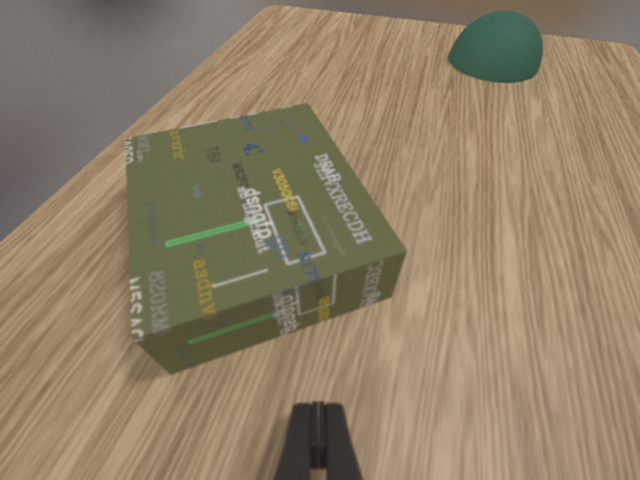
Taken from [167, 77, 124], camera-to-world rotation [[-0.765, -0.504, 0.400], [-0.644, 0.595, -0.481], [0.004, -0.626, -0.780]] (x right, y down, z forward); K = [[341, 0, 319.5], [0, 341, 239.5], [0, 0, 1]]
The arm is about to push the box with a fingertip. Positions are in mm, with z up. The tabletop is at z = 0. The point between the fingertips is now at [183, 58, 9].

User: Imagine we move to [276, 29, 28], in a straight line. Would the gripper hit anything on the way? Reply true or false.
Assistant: true

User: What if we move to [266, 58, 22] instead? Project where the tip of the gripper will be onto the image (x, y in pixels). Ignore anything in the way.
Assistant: [148, 247]

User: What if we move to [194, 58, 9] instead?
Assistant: [292, 388]
